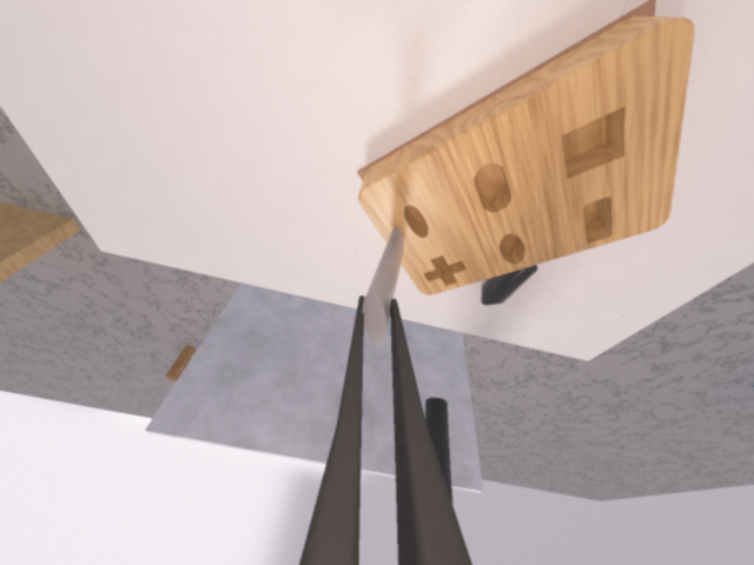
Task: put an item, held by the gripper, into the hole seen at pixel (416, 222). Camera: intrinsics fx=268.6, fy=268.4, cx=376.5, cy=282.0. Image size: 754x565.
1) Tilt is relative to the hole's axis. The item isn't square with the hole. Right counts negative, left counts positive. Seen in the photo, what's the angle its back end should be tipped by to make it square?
-3°

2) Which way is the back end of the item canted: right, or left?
It's canted left.

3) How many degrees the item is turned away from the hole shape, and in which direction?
23° clockwise

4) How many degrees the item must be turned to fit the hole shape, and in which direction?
23° counterclockwise

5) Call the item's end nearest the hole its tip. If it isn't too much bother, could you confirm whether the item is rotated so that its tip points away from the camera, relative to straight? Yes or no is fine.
Yes

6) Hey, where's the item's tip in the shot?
(397, 244)

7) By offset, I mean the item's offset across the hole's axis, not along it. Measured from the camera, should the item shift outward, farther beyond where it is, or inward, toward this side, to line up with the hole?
Inward

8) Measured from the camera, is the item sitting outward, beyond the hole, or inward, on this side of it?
Outward

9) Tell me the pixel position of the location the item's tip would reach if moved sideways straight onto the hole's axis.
(416, 230)

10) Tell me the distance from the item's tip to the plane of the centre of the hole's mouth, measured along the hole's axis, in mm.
10.2 mm

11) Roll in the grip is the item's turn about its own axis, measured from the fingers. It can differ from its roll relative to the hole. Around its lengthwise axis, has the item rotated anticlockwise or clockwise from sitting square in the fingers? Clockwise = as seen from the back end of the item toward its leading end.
Anticlockwise

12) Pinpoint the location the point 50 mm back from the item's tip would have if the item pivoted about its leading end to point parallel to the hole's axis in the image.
(392, 293)

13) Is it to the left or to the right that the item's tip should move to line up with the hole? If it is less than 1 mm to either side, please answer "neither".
Right

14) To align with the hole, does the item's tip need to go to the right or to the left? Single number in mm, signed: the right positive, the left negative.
13.4

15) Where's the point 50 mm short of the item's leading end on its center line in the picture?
(388, 272)
